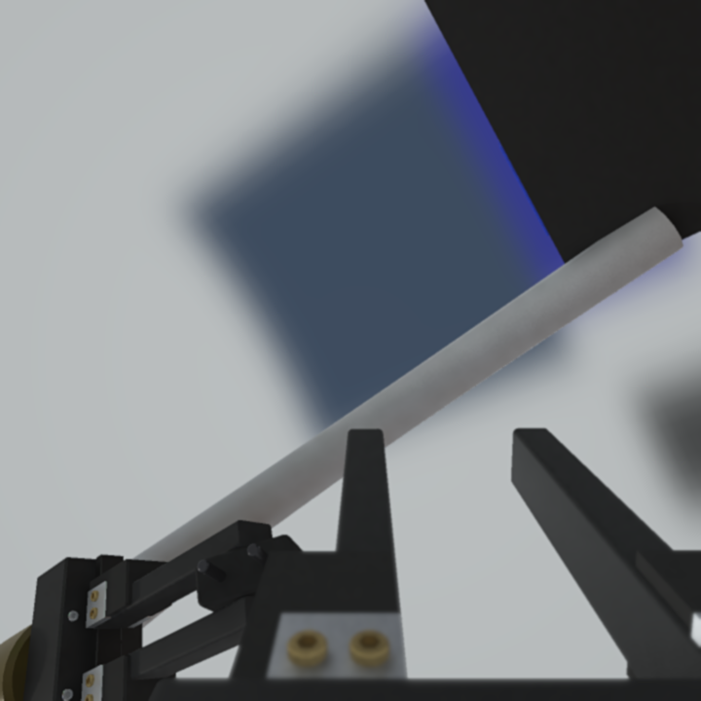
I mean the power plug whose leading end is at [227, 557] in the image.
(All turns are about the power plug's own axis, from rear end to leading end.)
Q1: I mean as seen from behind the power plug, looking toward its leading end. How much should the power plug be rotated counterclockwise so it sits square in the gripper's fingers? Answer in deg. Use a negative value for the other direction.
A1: 2

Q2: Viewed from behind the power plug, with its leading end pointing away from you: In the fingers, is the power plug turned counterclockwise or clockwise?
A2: clockwise
